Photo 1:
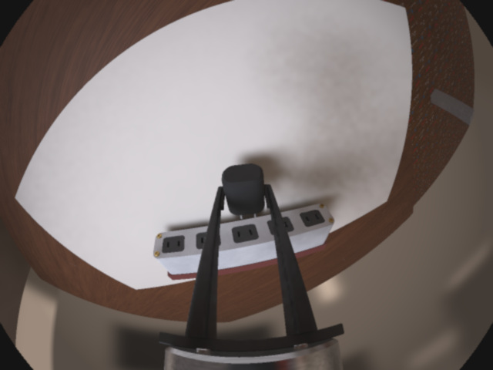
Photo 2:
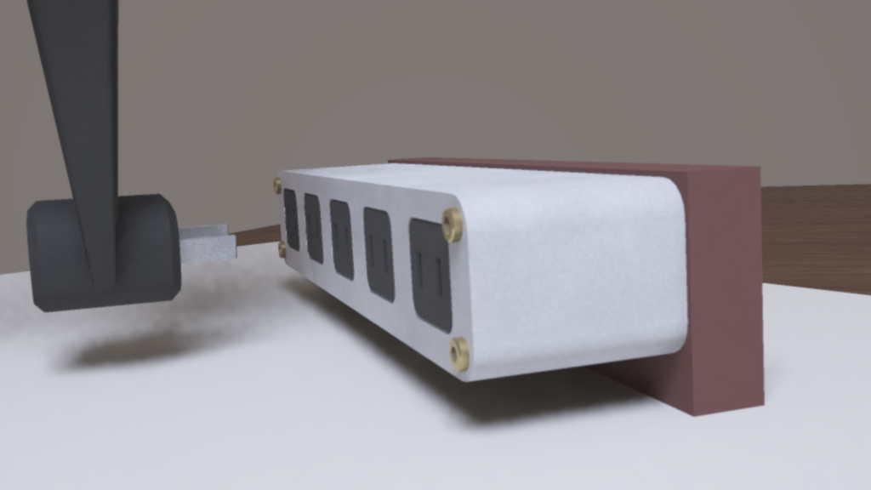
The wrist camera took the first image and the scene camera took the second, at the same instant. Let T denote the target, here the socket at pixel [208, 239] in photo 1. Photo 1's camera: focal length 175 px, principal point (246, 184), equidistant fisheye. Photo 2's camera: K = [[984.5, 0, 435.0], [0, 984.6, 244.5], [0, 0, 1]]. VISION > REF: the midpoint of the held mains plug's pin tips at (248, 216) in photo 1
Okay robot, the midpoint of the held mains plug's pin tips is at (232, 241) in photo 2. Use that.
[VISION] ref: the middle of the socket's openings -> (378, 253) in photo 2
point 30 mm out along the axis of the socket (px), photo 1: (201, 222)
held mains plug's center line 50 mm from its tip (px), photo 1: (242, 173)
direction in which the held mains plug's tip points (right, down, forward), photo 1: [0.10, 0.75, 0.66]
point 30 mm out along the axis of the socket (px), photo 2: (251, 265)
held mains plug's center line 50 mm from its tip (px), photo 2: (34, 256)
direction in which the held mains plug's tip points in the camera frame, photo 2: [0.93, -0.08, 0.35]
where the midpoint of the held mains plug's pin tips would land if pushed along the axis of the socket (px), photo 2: (337, 231)
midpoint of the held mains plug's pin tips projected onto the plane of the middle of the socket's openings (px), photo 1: (249, 233)
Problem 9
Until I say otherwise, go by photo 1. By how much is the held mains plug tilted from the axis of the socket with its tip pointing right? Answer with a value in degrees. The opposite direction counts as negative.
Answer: 3
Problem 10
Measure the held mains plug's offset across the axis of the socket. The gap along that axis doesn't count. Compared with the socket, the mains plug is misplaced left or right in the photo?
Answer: Right
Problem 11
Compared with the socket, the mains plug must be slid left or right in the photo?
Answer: Left
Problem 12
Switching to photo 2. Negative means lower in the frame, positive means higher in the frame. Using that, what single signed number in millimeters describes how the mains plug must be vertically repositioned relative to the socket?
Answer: -6 mm
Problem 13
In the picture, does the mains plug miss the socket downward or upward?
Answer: It misses upward in the picture.
